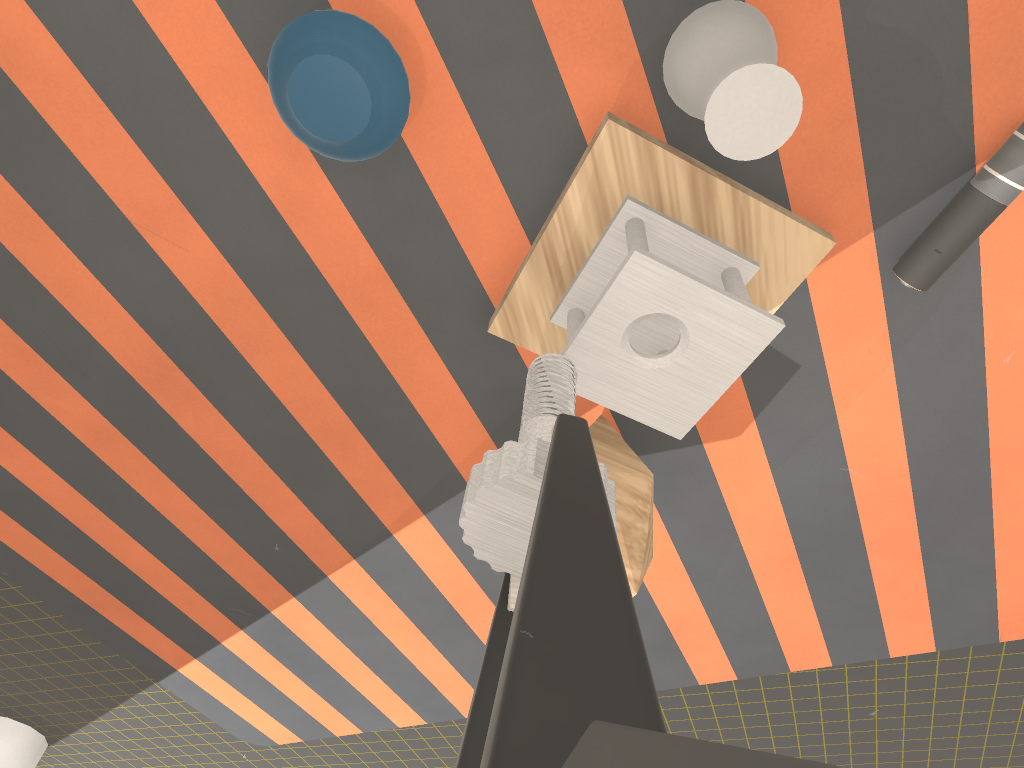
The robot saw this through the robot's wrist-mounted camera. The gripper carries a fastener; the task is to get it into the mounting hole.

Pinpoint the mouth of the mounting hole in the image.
(655, 341)
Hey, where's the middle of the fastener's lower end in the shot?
(552, 372)
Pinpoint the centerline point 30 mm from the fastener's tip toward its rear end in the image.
(544, 457)
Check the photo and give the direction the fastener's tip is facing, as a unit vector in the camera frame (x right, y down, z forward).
[0.10, -0.60, 0.79]
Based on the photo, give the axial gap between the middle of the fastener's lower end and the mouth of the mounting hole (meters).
0.0074 m
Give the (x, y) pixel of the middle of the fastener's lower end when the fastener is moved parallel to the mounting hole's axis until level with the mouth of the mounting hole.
(553, 354)
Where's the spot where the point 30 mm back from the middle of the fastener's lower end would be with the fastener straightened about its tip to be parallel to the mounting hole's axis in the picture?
(547, 460)
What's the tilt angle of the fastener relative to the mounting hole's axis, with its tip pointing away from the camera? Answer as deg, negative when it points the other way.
+2
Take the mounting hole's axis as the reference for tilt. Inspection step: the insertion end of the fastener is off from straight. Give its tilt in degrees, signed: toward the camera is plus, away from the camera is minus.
-2°
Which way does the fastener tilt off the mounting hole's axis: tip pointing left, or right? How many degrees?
right, 1 degree
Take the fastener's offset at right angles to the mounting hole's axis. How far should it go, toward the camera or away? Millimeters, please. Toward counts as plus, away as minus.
+2.1 mm
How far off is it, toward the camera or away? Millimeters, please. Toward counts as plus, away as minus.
-2.1 mm
